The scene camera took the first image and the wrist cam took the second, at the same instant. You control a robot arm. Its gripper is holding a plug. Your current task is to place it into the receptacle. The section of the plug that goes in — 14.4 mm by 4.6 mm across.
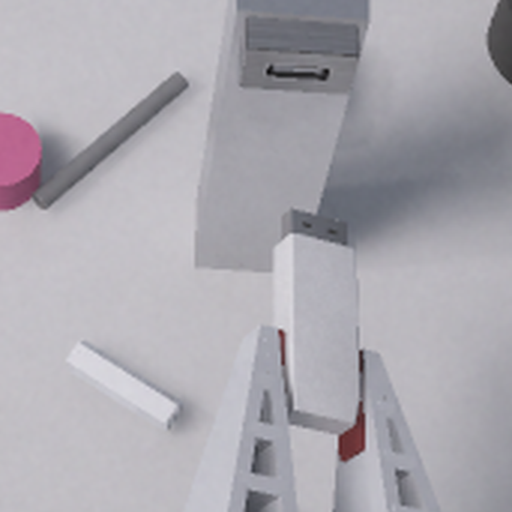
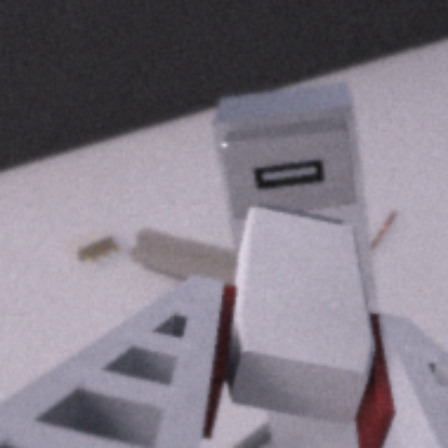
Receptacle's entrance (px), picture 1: (298, 72)
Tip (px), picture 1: (314, 219)
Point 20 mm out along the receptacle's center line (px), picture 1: (298, 144)
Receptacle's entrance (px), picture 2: (289, 174)
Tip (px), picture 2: (297, 222)
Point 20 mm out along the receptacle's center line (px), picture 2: (288, 209)
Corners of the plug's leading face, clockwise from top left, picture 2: (256, 201), (343, 219), (336, 243), (251, 226)
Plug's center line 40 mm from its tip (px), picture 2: (298, 354)
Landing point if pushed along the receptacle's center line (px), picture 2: (296, 143)
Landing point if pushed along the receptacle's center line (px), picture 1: (312, 57)

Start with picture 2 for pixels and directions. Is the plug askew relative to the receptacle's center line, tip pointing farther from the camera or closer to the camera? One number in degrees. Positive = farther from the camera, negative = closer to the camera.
0

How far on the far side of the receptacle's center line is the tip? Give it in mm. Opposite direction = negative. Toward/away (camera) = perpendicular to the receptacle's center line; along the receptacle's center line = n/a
-7.3

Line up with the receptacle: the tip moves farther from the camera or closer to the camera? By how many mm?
Farther, 7.3 mm

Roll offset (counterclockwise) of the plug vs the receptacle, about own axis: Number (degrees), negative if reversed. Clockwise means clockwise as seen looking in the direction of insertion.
-21

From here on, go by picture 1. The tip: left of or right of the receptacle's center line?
Right

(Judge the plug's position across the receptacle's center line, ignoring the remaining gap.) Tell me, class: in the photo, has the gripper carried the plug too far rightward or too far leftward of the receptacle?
It has carried it too far rightward.
